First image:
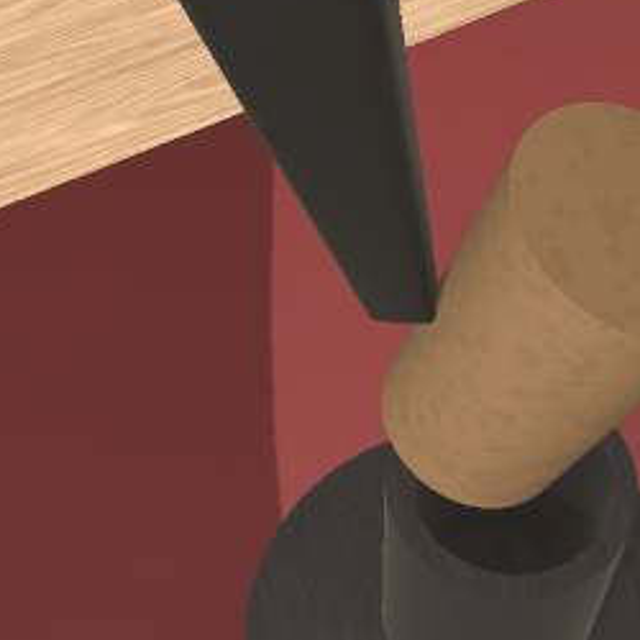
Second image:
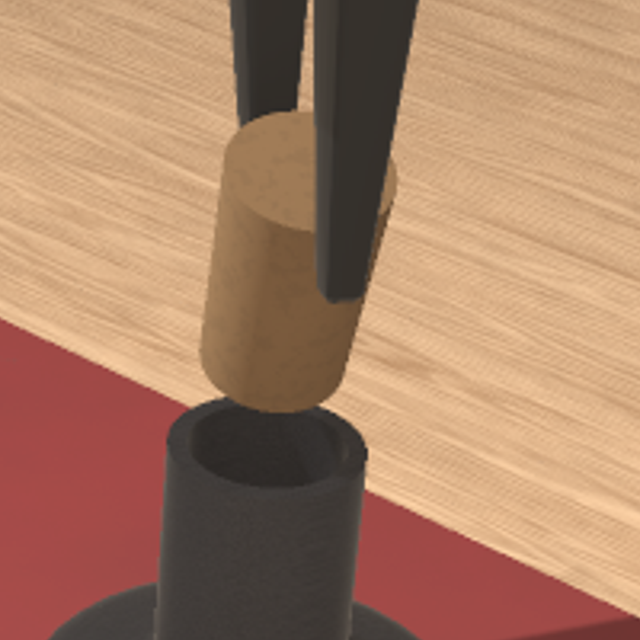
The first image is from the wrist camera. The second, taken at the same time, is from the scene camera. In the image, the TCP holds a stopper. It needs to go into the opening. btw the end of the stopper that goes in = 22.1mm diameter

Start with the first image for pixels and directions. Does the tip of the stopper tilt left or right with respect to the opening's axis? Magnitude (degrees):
17.5 deg left
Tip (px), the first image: (476, 416)
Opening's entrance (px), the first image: (513, 481)
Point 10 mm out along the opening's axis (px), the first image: (521, 438)
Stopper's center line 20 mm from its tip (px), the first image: (555, 321)
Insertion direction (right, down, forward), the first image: [-0.13, 0.45, 0.88]
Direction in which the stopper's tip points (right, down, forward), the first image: [-0.42, 0.39, 0.82]
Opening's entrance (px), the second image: (267, 445)
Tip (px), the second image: (271, 358)
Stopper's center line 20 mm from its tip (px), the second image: (292, 259)
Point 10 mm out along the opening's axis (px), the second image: (272, 385)
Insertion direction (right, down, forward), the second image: [-0.03, 0.88, 0.47]
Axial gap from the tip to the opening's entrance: 11.4 mm
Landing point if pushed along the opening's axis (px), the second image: (266, 426)
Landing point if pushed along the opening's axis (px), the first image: (469, 467)
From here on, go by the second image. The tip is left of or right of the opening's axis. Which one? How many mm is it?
0.3 mm left
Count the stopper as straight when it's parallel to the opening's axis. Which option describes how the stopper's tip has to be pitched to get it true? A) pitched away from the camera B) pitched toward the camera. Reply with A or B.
B
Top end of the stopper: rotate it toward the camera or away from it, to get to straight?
Away
